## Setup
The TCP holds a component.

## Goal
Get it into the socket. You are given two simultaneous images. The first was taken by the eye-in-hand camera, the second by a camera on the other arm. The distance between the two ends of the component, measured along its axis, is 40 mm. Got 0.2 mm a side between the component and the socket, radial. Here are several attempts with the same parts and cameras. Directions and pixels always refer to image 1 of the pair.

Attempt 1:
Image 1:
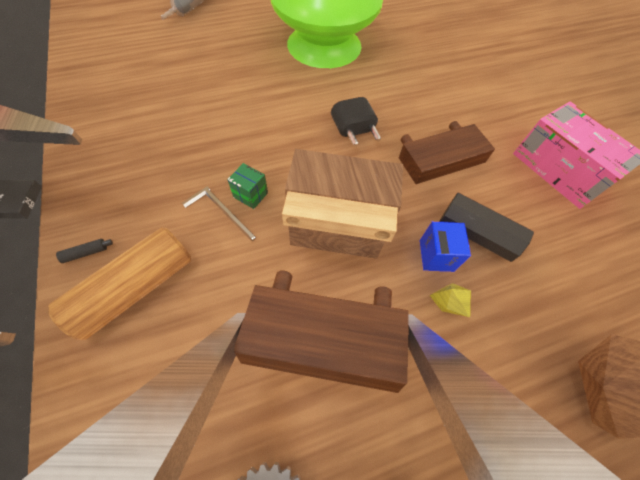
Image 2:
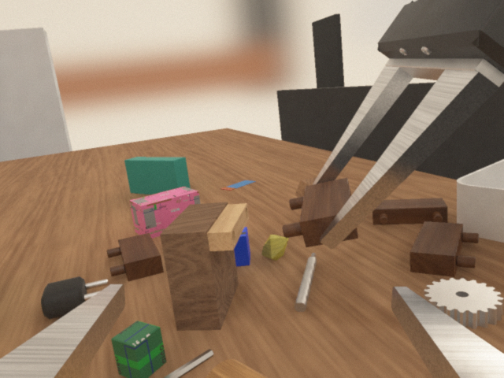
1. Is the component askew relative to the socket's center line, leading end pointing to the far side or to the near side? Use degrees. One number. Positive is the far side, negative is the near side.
8
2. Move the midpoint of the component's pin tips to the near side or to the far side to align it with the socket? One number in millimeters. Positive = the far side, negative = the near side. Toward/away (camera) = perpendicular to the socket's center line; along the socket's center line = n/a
2.4

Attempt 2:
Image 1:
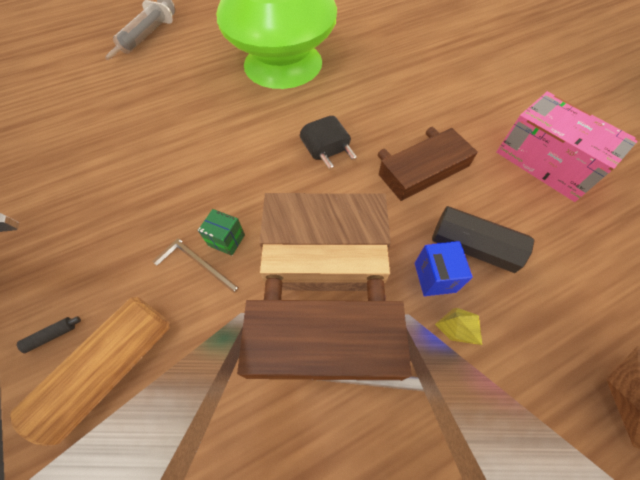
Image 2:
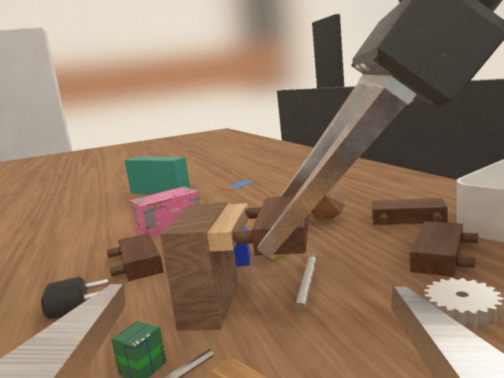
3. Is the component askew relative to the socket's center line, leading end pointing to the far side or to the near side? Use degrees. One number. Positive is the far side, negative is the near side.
0
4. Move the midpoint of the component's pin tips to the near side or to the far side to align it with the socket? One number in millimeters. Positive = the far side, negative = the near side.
-0.1

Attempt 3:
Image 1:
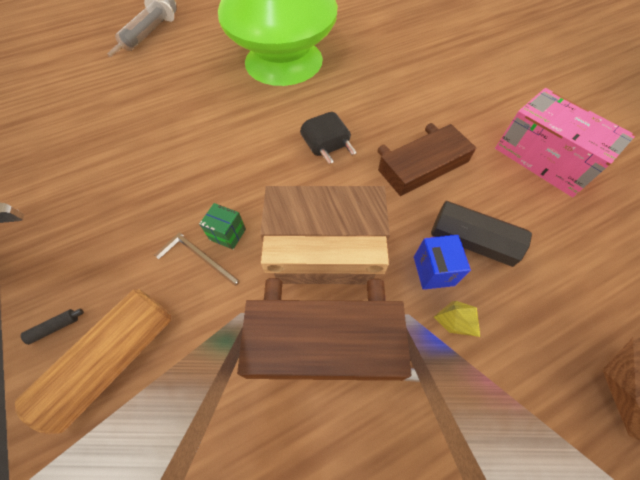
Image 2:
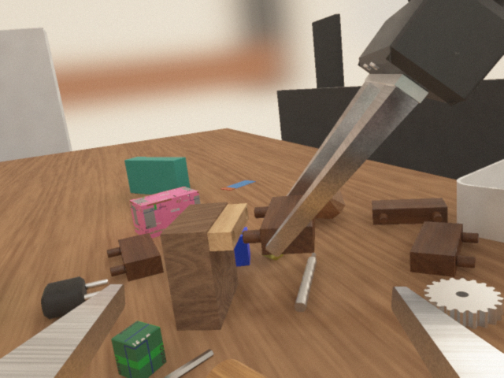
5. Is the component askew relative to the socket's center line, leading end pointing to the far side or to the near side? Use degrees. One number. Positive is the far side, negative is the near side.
0
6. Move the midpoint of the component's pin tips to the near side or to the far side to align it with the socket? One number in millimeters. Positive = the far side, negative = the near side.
0.0

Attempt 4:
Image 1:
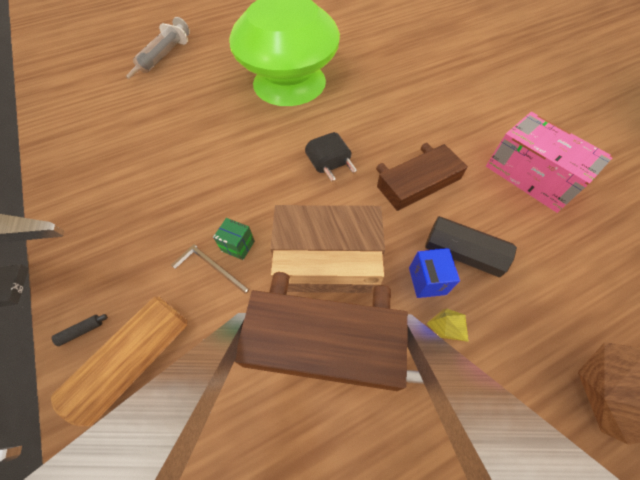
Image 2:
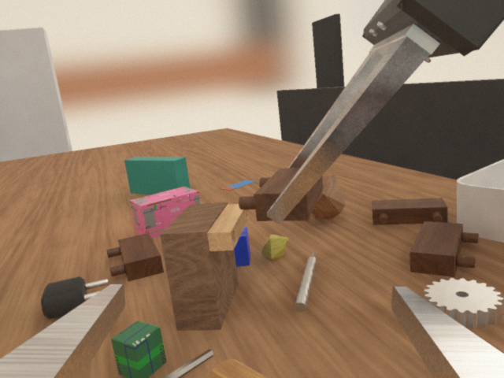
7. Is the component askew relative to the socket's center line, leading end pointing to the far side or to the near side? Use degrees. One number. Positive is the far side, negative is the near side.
0
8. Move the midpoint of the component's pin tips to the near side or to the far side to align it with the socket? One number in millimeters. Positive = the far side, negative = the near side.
19.7

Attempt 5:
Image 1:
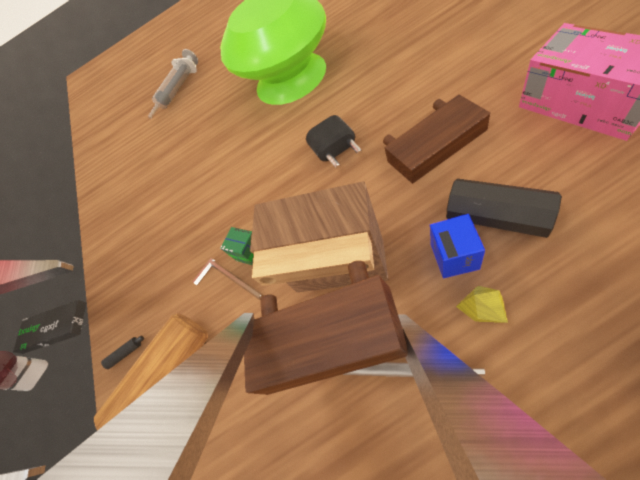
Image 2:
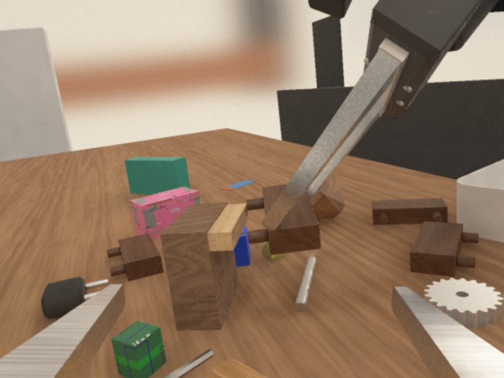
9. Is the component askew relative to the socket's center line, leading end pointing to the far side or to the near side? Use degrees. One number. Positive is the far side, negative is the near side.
4
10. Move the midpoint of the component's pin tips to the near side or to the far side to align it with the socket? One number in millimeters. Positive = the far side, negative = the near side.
2.5

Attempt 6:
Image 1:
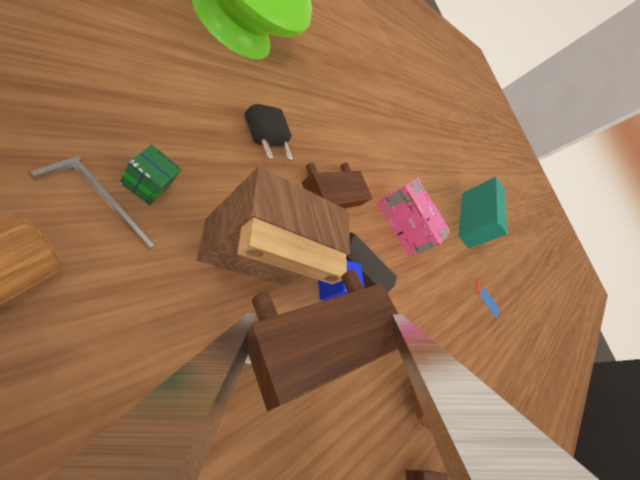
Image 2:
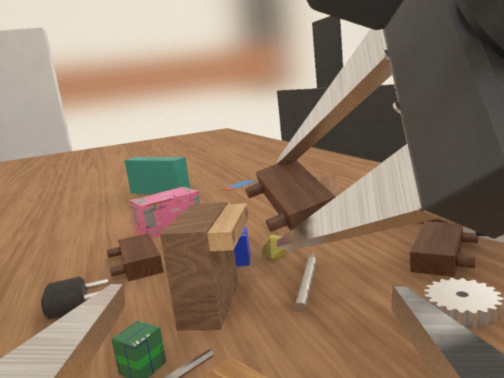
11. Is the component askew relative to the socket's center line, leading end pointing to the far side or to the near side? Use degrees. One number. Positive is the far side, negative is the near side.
-2
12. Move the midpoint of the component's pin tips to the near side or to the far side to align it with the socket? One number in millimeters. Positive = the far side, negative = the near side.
8.2
